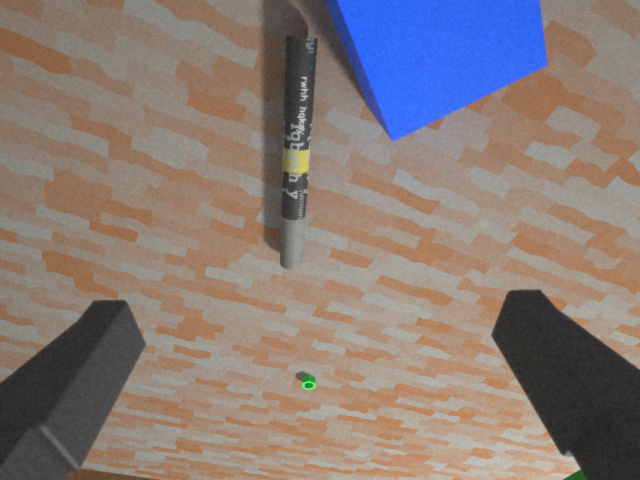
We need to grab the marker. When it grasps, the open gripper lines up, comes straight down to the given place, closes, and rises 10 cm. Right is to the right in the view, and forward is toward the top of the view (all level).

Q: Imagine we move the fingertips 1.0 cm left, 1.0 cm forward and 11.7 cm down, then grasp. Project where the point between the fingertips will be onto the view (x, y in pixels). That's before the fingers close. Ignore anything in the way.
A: (297, 151)

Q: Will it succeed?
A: No.

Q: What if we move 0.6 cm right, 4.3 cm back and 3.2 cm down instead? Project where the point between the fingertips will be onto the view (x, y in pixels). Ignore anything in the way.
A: (332, 334)
